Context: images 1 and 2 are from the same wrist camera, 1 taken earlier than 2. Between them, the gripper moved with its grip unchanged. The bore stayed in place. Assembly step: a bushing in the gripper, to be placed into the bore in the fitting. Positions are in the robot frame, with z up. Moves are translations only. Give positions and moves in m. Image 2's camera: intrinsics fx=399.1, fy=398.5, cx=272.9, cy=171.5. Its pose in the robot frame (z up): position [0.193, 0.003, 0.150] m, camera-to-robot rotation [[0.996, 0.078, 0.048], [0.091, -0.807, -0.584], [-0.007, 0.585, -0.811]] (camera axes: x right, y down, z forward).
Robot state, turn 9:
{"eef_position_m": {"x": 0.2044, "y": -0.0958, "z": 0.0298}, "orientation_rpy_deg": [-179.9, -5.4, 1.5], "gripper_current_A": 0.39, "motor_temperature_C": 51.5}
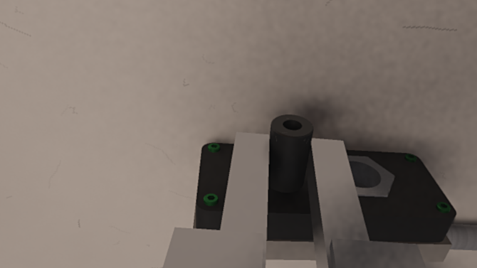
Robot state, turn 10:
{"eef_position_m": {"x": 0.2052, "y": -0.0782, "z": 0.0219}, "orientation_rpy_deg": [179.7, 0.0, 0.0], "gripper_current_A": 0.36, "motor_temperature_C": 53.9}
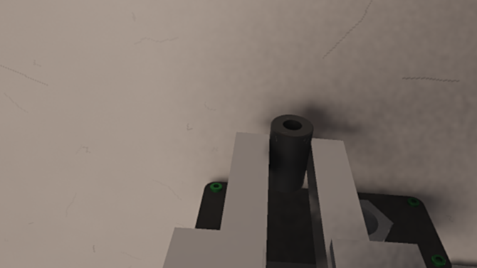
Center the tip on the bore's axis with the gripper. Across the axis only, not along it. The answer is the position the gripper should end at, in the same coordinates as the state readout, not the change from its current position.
{"x": 0.2381, "y": -0.0782, "z": 0.0205}
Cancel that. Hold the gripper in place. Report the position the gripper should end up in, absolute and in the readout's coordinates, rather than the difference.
{"x": 0.2052, "y": -0.0782, "z": 0.0219}
